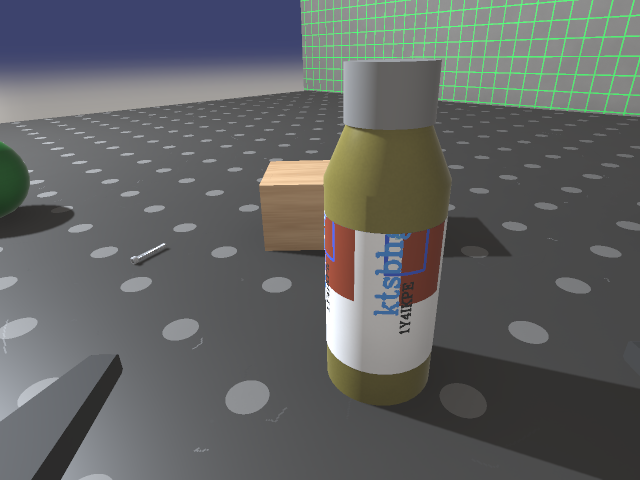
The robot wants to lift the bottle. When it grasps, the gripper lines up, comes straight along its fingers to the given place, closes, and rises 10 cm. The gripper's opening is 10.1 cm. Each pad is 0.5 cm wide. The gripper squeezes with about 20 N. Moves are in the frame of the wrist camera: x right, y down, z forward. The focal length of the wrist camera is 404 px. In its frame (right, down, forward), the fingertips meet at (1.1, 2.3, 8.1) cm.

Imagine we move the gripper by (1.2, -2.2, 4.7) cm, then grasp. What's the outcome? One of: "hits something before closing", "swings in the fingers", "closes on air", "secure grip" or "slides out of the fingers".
slides out of the fingers
